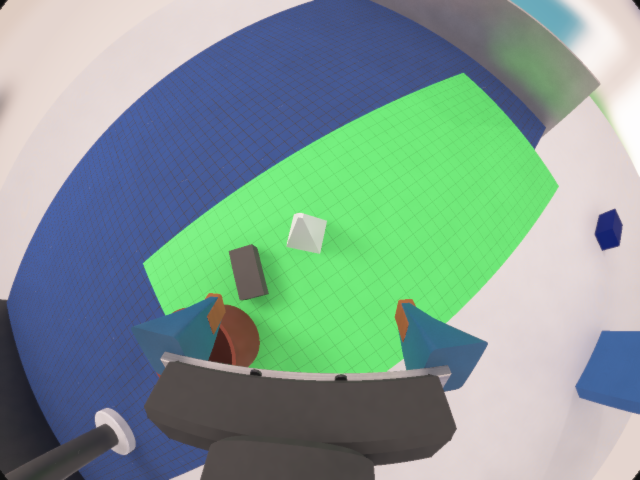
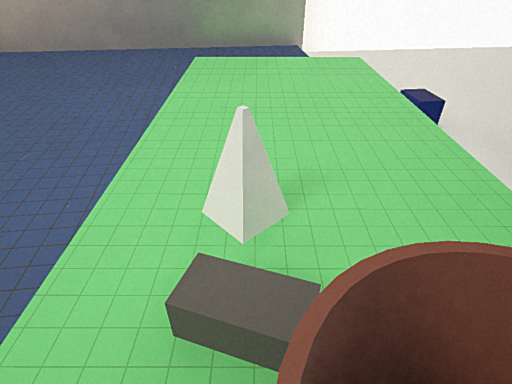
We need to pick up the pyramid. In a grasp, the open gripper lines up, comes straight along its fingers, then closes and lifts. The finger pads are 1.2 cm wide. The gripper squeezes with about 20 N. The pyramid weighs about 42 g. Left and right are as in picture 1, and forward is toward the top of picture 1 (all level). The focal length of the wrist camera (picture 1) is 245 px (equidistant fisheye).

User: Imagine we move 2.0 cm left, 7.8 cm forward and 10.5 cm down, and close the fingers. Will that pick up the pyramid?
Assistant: Yes

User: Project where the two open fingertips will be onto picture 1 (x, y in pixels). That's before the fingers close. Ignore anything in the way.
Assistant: [248, 226] and [346, 228]

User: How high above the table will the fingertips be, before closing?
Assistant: 3.5 cm

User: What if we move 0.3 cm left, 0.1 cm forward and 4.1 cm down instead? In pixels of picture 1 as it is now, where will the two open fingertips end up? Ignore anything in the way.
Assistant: [241, 300] and [377, 304]

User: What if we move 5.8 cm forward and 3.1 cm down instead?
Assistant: [243, 226] and [381, 228]

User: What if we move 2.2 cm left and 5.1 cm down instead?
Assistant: [224, 299] and [352, 305]

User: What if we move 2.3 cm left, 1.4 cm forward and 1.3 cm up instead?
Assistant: [183, 278] and [362, 287]

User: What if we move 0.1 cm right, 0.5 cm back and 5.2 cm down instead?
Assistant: [249, 306] and [379, 310]

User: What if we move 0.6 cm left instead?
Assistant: [216, 302] and [387, 309]

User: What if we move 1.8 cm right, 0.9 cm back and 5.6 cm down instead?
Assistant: [271, 311] and [398, 313]
